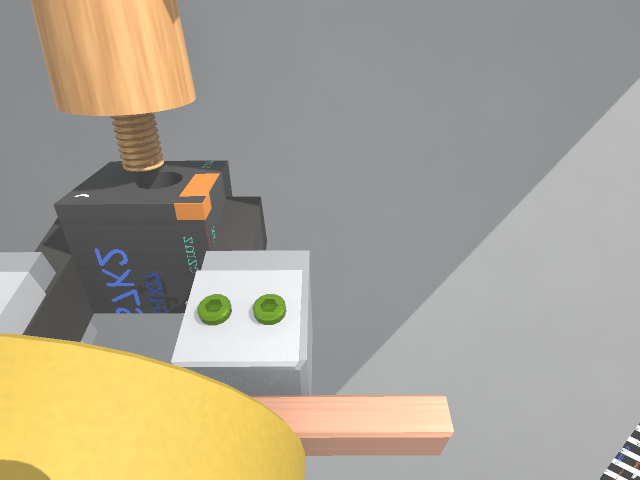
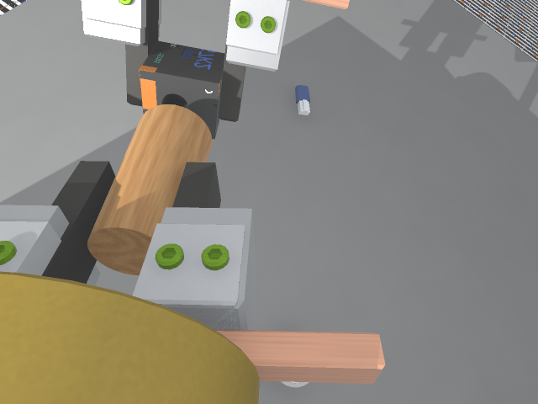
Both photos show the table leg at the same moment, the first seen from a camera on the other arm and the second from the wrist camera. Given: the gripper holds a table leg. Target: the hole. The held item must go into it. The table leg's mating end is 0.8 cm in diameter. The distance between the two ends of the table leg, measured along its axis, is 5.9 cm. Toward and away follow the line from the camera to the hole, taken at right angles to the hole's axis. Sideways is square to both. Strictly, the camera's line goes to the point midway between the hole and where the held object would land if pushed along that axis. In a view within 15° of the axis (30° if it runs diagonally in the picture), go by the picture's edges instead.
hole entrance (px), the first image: (159, 179)
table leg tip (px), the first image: (143, 165)
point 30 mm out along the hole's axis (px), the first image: (121, 4)
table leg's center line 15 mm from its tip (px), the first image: (126, 86)
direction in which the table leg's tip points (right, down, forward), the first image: [-0.01, 0.87, 0.50]
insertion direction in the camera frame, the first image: [0.01, 0.87, 0.50]
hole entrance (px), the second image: (175, 105)
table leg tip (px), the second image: (183, 117)
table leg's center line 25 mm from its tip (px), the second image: (166, 161)
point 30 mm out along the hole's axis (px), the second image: (152, 158)
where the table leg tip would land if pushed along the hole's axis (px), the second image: (185, 113)
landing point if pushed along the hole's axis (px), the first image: (146, 175)

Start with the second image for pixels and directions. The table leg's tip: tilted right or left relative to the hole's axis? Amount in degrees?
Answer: 1° right

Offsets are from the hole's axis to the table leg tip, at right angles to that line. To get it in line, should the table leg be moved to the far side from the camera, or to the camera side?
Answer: To the camera side, 1.4 mm.

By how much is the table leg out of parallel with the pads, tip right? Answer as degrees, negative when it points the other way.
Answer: 1
